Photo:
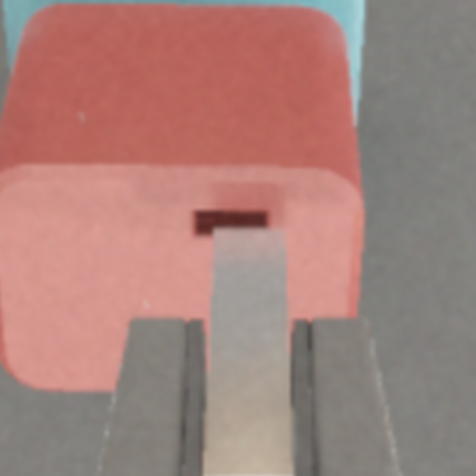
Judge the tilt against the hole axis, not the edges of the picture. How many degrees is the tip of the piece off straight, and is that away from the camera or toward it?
6°, away from the camera
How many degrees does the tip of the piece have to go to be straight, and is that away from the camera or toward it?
6°, toward the camera
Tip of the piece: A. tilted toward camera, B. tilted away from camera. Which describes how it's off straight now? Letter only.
B
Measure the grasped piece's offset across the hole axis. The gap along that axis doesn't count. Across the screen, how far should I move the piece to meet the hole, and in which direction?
2.3 mm to the left
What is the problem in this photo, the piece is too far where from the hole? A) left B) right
B
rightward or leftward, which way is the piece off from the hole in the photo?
rightward
